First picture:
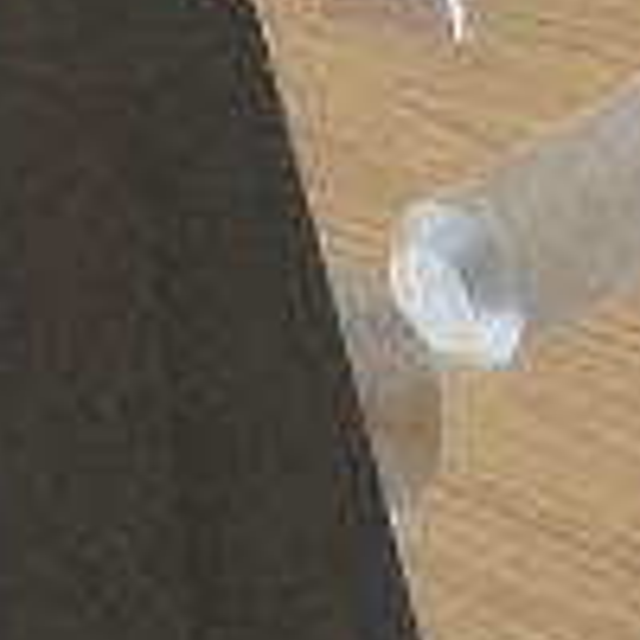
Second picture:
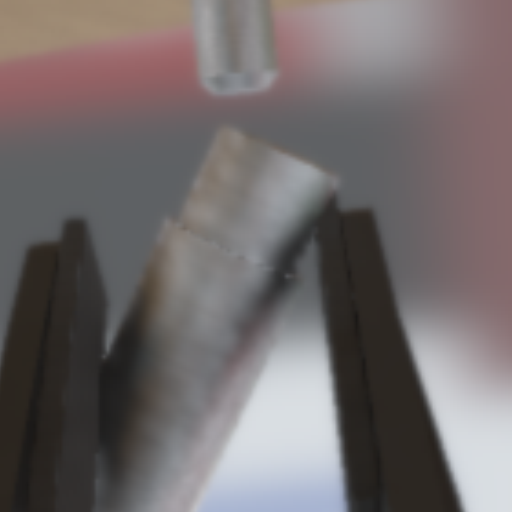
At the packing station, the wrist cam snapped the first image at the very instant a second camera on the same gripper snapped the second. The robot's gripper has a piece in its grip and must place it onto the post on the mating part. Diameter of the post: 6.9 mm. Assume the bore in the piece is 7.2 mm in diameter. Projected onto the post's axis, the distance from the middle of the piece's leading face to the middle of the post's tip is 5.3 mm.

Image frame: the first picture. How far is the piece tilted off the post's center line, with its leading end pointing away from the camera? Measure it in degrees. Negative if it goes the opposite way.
+24.8
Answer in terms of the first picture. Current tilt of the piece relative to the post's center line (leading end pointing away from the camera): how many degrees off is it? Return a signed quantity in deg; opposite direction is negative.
+24.8
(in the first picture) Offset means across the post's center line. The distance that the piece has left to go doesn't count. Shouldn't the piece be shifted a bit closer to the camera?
Yes
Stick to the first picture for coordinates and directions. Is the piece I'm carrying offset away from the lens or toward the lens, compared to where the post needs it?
It's offset away from the lens.
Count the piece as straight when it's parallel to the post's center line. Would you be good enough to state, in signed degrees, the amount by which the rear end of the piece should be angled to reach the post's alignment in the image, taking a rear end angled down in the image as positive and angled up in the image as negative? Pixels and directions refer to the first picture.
+18.4°
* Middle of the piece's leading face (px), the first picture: (326, 419)
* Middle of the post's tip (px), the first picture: (432, 299)
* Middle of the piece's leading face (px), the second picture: (281, 149)
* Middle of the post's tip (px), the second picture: (240, 91)
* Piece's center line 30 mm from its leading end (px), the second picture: (138, 463)
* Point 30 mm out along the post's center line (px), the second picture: (276, 438)
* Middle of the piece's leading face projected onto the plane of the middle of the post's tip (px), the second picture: (274, 87)
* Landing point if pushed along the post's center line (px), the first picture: (428, 357)
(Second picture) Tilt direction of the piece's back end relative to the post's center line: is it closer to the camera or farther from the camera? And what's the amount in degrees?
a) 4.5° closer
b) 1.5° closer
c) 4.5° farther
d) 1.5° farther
d
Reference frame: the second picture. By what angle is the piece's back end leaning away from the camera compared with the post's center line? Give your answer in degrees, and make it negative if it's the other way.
+1.5
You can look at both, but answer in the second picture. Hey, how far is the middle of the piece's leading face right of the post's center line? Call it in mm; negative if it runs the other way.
+2.9
